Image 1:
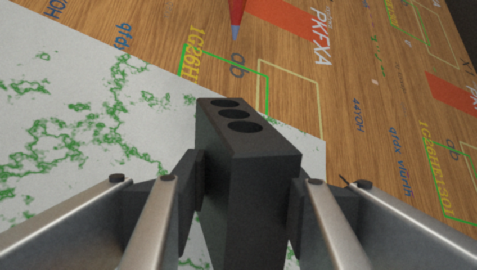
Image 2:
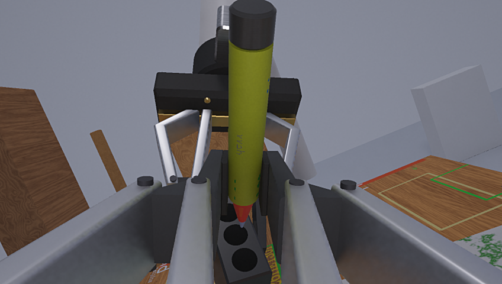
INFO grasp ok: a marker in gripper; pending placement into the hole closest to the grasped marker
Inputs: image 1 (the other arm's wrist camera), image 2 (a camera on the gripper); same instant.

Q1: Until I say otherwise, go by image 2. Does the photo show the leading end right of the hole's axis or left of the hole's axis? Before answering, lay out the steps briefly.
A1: Leading end at (241, 226), hole at (244, 259)
Gap along the axis ≈ 28.7 mm
Pushed straight in, it lands at (240, 257)
Its miss has a component of 4.5 px left
Scale that way ≈ 1.89 px/mm
Offset = 4.5 / 1.89 = 2.4 mm
=> Left

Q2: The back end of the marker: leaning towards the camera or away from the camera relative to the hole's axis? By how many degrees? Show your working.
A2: If it were straight, the marker would be seen about 34° from end-on
It's seen about 34° from end-on
Its back end leans 34 - 34 = 0°
=> 0 deg

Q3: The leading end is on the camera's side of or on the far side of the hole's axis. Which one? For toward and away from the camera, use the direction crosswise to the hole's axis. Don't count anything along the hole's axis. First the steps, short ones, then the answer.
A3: Image 2: leading end at (241, 226), hole at (244, 259)
Image 1: leading end at (234, 40), hole at (225, 103)
Let g be the gap along the axis, d the offset away from image 2's camera, and s the offset to the right in image 2
s ≈ -2.4 mm
In image 2 it looks 14.7 mm out along the axis: 0.48 g + 0.88 d + 0.01 s = 14.7
In image 1 it looks 27.3 mm out along the axis: 0.96 g - 0.27 d + 0.03 s = 27.3
Solving: g = 28.8 mm, d = 1.0 mm
=> Far side
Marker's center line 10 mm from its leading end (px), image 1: (236, 15)
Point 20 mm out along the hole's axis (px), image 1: (227, 59)
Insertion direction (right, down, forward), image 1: [-0.08, 0.93, 0.36]
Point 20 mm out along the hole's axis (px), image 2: (246, 238)
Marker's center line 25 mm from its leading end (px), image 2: (243, 192)
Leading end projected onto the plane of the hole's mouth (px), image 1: (229, 104)
